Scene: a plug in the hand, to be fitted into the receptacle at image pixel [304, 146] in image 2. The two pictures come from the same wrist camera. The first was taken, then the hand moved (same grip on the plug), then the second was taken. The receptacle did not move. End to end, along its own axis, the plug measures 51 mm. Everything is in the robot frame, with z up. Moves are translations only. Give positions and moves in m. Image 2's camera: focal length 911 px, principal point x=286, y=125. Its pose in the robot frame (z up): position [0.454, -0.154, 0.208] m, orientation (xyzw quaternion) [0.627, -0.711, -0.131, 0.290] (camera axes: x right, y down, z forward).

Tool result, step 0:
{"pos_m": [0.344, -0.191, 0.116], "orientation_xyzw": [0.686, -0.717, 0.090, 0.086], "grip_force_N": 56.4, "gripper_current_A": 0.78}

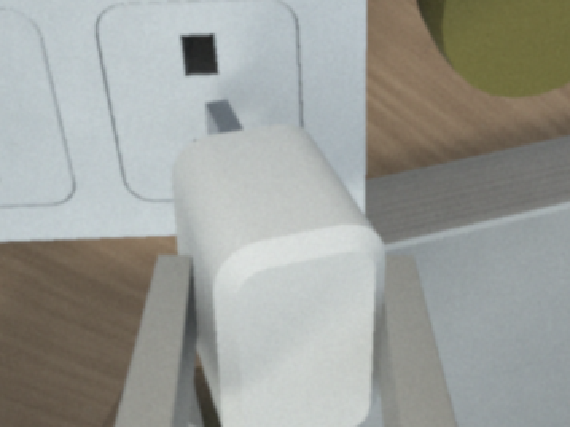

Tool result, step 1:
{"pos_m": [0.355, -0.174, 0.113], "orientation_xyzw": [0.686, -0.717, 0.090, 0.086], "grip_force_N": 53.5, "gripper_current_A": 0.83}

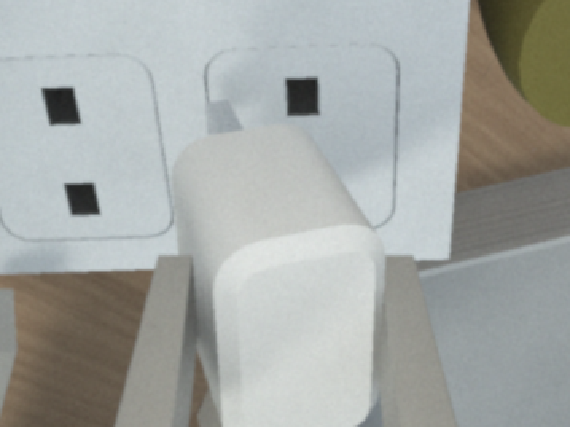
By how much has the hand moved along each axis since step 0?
[0.011, 0.017, -0.003]

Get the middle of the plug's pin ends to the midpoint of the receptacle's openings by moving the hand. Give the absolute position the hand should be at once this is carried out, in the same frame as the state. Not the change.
[0.355, -0.191, 0.112]

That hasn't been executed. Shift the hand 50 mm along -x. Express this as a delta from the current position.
[-0.050, 0.000, 0.000]

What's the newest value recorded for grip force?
53.5 N
